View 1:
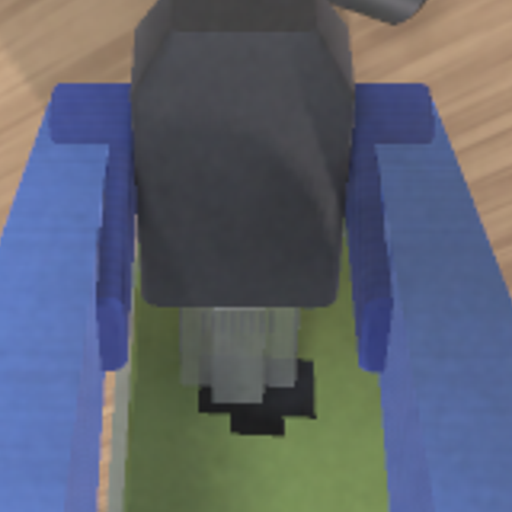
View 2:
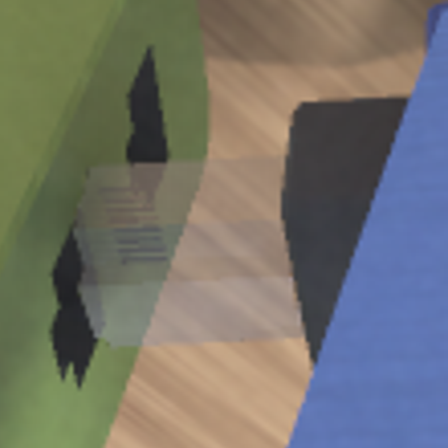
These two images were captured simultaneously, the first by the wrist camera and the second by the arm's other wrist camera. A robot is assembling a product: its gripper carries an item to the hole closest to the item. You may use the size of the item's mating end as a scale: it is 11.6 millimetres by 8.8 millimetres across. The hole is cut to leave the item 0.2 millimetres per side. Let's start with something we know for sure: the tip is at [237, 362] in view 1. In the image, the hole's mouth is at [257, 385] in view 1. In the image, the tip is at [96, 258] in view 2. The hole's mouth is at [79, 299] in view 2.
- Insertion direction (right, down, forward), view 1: [-0.06, 0.64, 0.77]
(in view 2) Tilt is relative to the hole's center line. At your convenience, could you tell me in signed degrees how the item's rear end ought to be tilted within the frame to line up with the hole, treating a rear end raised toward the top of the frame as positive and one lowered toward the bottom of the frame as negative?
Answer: -8°
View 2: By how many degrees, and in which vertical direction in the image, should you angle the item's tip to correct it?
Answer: 8° up
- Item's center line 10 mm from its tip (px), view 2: [234, 250]
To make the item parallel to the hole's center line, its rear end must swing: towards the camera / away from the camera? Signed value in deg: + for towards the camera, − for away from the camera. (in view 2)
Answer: 2
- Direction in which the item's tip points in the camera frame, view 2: [-1.00, 0.05, 0.07]
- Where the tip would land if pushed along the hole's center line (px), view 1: [236, 366]
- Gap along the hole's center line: 0.9 mm
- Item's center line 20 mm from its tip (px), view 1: [239, 228]
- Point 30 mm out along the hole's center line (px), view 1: [290, 208]
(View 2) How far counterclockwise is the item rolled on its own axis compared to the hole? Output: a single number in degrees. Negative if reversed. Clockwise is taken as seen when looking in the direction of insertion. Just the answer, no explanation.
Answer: 0
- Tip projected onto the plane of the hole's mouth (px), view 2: [83, 257]
